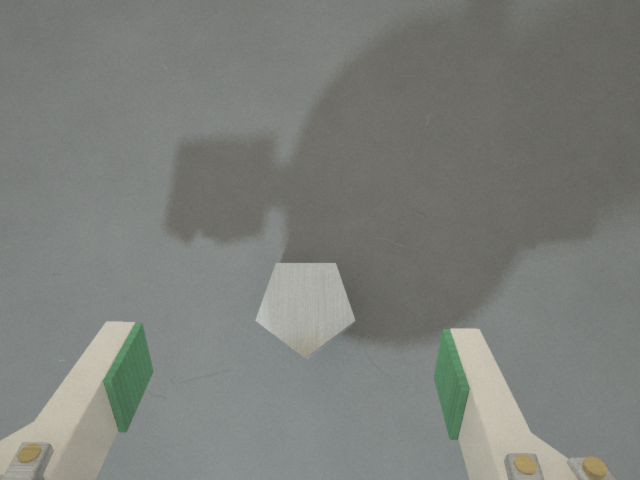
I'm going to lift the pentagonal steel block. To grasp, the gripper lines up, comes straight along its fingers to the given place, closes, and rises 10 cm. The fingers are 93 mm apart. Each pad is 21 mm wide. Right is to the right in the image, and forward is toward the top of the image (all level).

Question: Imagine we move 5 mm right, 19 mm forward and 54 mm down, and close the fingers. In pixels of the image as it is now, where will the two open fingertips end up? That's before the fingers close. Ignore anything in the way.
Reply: (207, 307) and (417, 312)

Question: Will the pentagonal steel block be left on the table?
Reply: No.

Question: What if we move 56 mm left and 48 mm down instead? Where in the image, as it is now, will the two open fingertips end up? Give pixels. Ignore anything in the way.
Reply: (58, 352) and (277, 356)

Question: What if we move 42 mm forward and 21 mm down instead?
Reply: (178, 237) and (417, 242)

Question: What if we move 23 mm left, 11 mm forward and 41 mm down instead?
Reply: (130, 323) and (355, 327)
